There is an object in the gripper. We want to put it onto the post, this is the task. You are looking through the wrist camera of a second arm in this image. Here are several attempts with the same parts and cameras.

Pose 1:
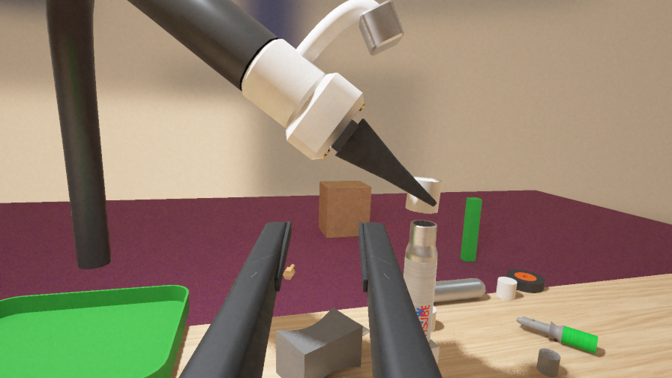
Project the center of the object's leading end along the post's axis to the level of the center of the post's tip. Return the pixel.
(420, 219)

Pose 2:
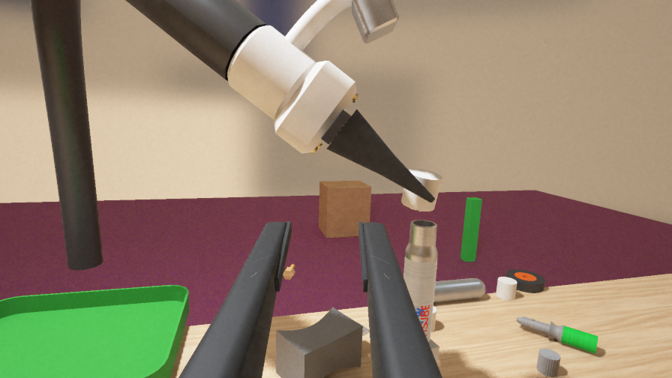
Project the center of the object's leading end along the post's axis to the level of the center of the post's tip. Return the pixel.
(416, 223)

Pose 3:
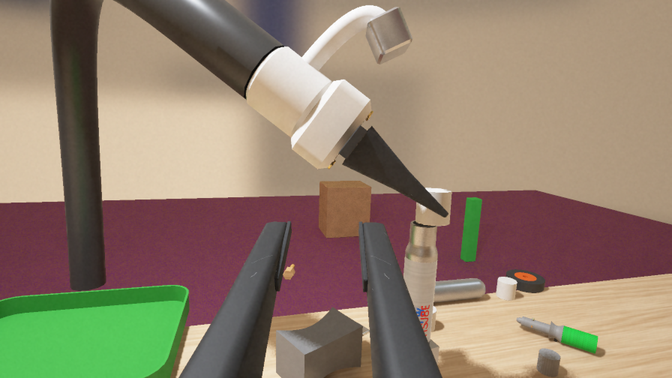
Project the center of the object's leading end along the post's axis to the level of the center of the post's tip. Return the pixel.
(432, 224)

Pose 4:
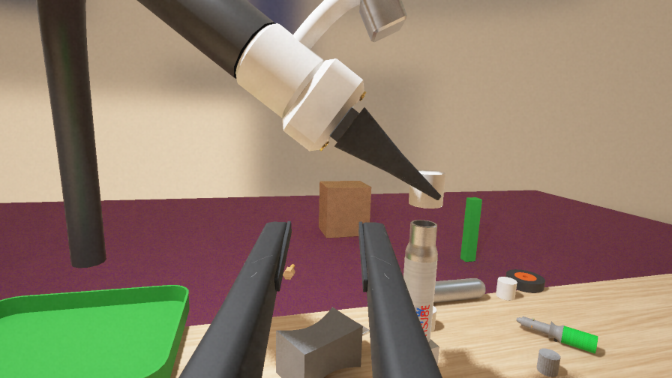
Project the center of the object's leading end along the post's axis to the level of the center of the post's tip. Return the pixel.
(423, 223)

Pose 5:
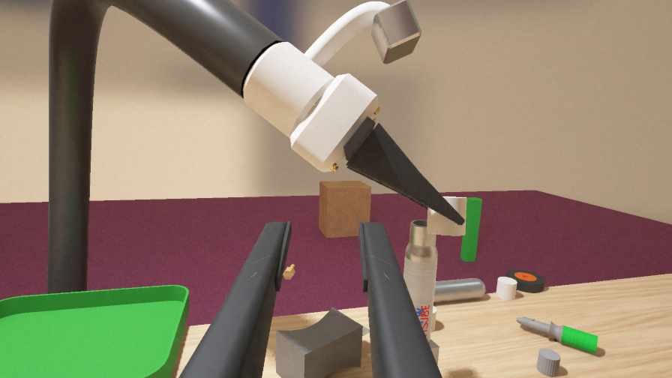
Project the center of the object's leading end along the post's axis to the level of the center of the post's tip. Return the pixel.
(445, 236)

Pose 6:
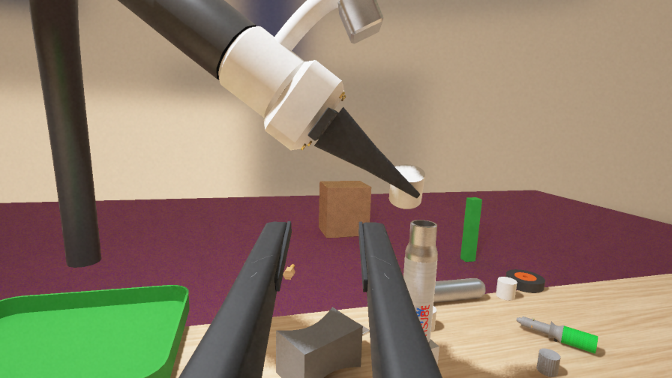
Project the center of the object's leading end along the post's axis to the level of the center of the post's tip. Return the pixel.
(403, 218)

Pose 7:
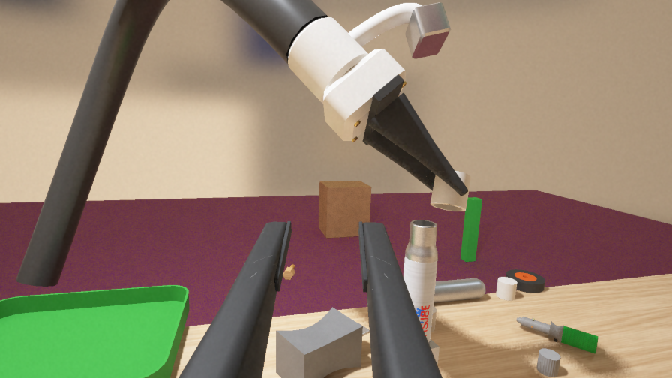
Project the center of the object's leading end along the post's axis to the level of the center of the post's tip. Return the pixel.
(445, 227)

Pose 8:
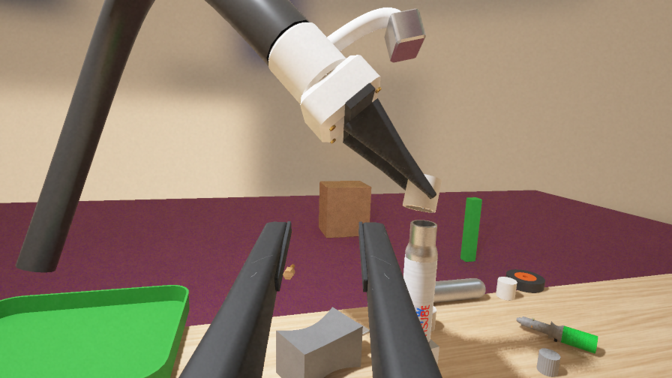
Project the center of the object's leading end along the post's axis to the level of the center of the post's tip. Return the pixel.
(417, 222)
